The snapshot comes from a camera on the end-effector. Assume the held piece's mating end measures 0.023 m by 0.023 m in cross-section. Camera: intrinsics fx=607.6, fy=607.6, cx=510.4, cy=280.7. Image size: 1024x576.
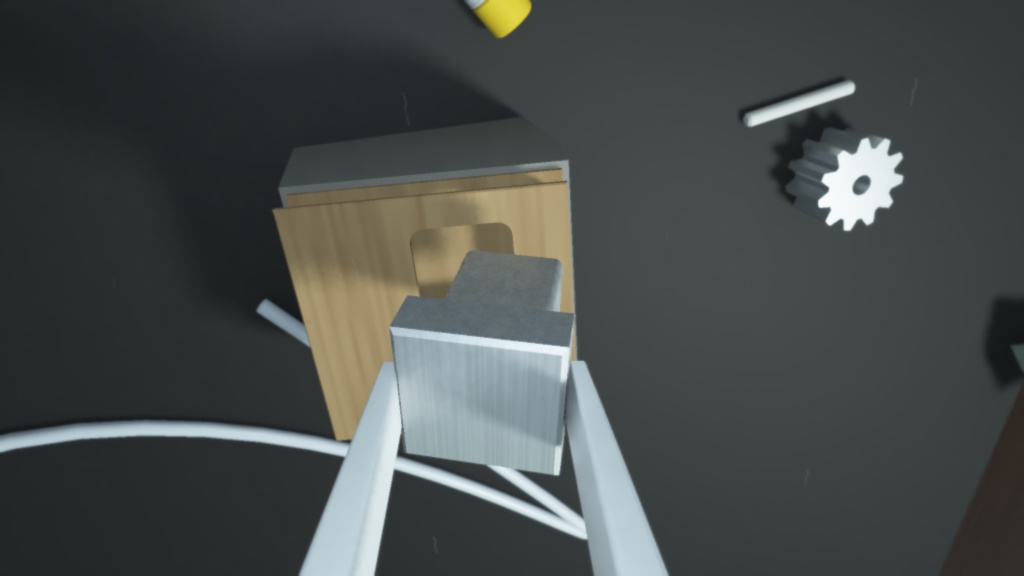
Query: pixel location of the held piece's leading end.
(512, 295)

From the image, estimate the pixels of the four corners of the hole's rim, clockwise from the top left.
(407, 230), (511, 221), (519, 311), (423, 320)

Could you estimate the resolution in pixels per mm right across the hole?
3.8

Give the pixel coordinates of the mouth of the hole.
(465, 272)

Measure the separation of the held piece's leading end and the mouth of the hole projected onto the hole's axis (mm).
14.2

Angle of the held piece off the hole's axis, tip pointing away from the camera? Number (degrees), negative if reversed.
-6

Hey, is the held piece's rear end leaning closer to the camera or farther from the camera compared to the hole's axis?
Farther

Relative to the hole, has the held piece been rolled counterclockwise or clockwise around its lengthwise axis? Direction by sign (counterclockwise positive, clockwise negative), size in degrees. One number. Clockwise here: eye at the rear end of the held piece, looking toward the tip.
-6

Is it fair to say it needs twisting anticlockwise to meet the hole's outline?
Yes

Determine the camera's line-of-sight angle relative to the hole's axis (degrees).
26

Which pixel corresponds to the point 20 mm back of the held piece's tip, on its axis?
(496, 347)

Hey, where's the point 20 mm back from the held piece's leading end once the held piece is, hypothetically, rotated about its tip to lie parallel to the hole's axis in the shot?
(516, 340)

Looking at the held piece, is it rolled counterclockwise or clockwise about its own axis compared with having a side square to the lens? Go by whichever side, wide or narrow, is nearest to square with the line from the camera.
Counterclockwise

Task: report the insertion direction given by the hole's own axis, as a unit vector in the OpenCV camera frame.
[-0.04, -0.44, 0.90]

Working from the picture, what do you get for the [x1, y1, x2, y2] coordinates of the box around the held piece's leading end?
[464, 249, 563, 339]

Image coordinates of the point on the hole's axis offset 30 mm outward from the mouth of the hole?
(461, 332)

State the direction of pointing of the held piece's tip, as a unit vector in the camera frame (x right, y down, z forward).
[0.17, -0.52, 0.83]

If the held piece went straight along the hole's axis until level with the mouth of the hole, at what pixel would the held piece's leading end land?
(510, 270)

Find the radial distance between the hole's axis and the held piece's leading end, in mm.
11.7
